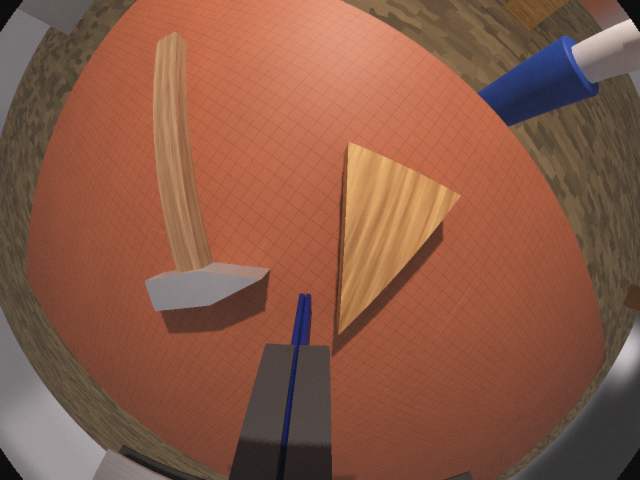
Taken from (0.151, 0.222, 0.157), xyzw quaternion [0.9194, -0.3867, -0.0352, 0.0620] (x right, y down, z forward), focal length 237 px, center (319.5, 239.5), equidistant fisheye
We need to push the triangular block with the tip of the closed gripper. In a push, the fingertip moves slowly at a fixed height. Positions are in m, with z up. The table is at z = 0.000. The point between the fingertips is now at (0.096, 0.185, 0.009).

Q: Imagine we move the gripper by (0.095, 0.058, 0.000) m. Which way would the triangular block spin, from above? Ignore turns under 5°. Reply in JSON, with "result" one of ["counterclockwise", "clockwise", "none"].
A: {"result": "none"}

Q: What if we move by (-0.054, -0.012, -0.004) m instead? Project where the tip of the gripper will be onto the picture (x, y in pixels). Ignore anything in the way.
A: (270, 354)
